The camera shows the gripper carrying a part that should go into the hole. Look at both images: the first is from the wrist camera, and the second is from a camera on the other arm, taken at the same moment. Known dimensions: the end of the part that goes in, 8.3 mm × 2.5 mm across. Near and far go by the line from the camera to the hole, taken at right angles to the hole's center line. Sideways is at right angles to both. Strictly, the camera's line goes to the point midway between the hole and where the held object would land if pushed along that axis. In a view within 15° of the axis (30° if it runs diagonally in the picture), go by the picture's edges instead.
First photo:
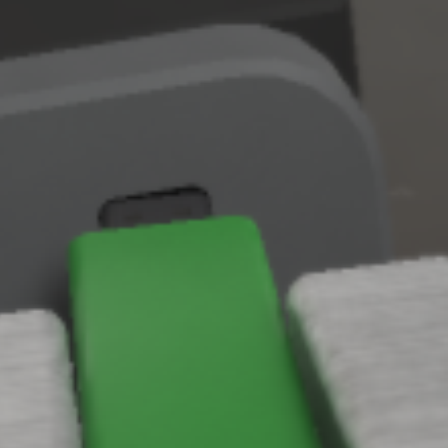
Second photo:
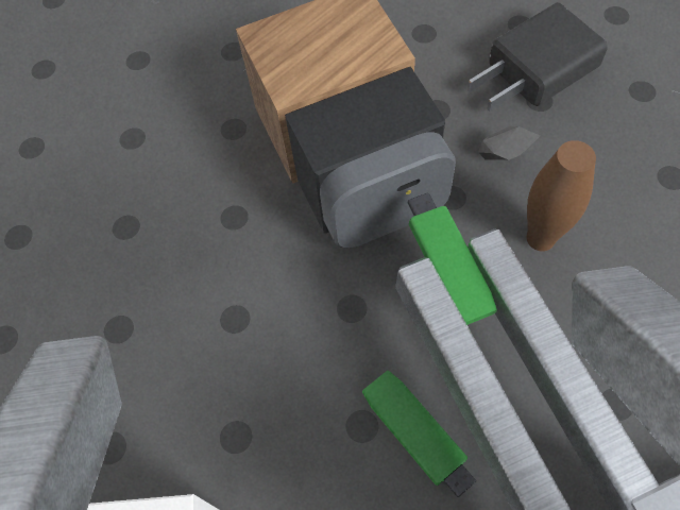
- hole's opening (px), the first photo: [154, 210]
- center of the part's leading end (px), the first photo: [155, 210]
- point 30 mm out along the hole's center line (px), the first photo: [201, 380]
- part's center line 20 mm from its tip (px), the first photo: [180, 343]
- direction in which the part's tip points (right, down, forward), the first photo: [-0.08, -0.41, 0.91]
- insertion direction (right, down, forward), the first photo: [-0.11, -0.34, 0.93]
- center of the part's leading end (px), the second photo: [418, 197]
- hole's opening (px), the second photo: [408, 185]
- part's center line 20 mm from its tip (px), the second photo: [443, 247]
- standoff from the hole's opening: 7.4 mm
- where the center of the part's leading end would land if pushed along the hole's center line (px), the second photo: [408, 180]
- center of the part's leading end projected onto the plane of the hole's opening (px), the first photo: [146, 176]
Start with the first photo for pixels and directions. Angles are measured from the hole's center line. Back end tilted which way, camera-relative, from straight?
Away from the camera.
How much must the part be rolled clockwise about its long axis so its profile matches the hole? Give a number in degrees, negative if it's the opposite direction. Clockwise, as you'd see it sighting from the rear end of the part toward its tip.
-3
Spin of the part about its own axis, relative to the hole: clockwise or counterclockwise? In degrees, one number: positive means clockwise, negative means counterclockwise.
3
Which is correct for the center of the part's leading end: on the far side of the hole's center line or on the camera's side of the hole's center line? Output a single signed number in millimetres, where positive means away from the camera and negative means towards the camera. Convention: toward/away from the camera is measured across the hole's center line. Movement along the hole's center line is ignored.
-3.0
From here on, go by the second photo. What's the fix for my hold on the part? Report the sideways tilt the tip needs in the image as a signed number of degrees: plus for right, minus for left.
-3°
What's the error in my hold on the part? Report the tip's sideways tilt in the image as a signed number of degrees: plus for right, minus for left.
3°
